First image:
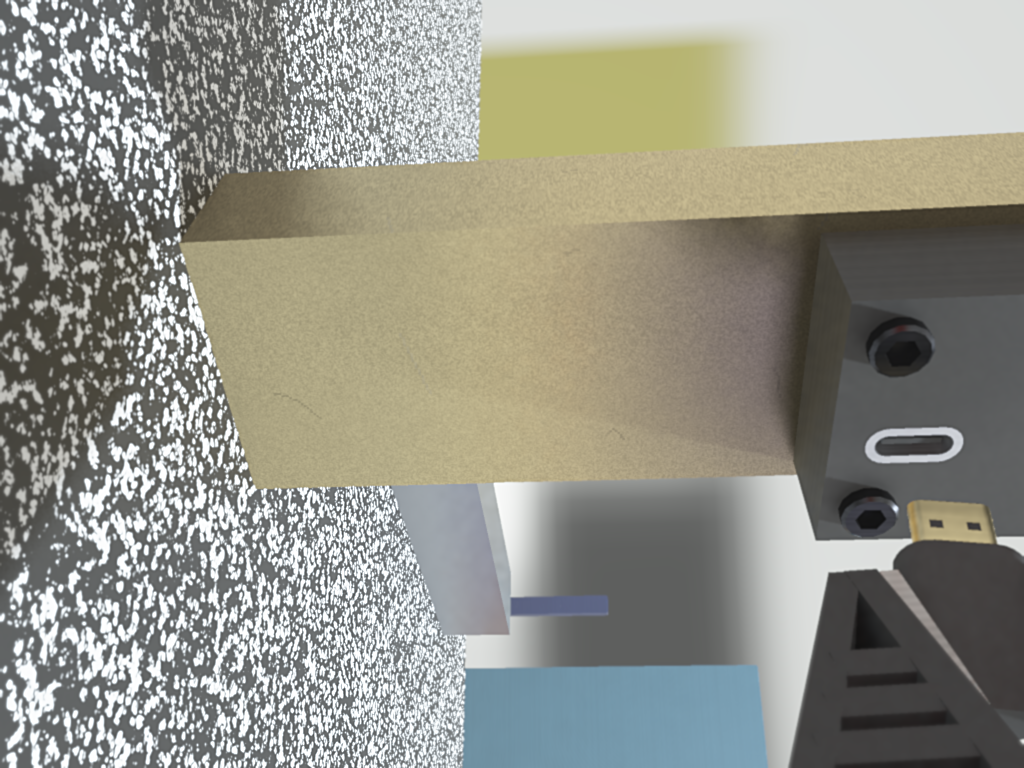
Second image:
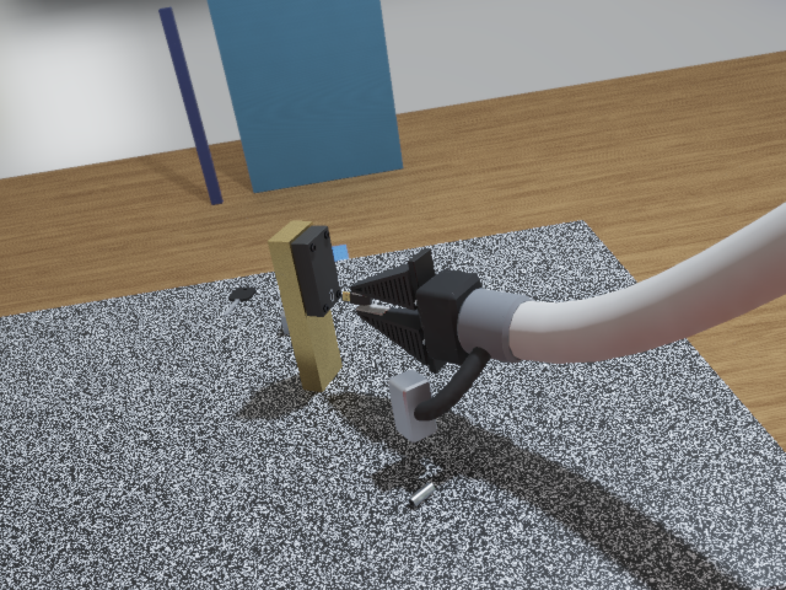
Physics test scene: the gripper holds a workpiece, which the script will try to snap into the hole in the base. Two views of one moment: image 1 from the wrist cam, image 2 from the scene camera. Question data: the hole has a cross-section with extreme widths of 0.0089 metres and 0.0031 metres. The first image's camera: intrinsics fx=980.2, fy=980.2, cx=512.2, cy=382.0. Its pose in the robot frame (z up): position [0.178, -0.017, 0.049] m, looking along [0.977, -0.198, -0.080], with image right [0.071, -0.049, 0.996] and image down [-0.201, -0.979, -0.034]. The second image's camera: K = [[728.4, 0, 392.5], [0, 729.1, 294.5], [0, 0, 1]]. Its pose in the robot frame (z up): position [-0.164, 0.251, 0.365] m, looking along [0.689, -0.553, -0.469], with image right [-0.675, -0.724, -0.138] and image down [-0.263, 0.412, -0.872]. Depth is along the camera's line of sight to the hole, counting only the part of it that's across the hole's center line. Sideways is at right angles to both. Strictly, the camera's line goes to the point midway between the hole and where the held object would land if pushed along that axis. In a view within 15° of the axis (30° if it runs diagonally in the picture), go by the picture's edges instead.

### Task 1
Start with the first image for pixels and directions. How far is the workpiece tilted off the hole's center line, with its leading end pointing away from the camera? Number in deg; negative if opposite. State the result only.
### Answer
-3
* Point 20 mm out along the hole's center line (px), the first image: [971, 575]
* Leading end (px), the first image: [947, 507]
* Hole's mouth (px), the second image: [332, 295]
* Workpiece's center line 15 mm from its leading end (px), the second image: [360, 297]
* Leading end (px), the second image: [342, 295]
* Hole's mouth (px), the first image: [913, 445]
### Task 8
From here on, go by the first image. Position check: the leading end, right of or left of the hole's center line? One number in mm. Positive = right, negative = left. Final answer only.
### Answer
0.6
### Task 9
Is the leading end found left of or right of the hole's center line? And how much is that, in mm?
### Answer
Right, 0.6 mm
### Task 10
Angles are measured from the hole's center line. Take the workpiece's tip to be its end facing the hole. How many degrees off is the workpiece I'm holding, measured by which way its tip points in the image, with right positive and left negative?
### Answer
10°
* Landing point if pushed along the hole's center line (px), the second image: [331, 295]
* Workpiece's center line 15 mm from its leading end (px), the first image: [971, 629]
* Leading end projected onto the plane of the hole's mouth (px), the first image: [919, 444]
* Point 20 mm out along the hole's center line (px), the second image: [353, 297]
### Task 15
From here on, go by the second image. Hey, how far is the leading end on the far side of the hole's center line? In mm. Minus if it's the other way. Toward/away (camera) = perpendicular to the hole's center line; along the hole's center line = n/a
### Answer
-0.4
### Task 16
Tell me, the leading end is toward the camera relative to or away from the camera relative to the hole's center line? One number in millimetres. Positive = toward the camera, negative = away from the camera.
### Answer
0.4
